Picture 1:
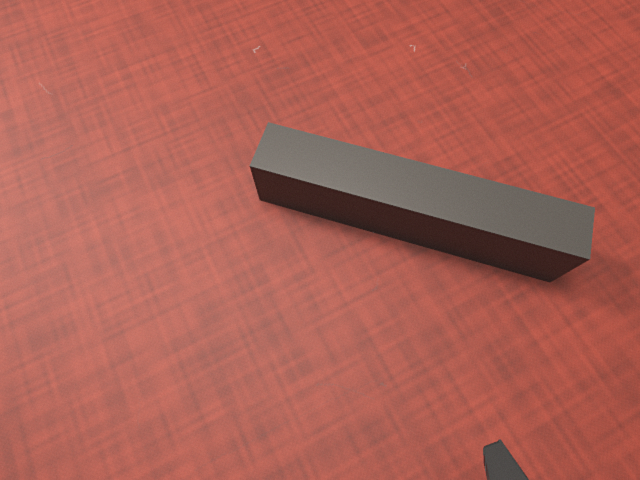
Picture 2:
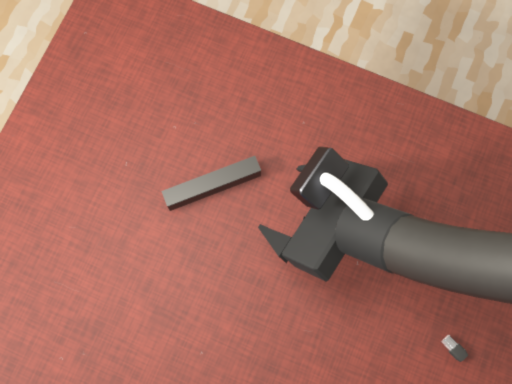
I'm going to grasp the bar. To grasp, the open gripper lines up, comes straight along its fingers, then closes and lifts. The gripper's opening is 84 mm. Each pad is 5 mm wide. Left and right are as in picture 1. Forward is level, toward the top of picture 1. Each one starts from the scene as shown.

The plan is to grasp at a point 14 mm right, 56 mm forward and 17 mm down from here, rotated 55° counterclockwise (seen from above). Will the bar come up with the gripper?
No

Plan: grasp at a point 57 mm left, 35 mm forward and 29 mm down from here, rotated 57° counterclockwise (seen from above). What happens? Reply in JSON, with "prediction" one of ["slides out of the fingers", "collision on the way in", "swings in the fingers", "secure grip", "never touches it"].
{"prediction": "collision on the way in"}

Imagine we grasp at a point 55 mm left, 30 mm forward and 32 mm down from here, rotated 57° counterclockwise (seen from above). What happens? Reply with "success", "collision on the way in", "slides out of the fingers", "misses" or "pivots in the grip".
collision on the way in

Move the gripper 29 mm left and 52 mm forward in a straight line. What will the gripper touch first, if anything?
Nothing

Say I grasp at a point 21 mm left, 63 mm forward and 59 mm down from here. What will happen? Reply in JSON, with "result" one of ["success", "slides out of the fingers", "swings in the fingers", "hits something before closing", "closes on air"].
{"result": "hits something before closing"}

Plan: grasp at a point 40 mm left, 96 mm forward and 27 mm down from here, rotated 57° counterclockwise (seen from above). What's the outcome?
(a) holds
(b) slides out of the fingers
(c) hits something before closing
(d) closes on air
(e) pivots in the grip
a
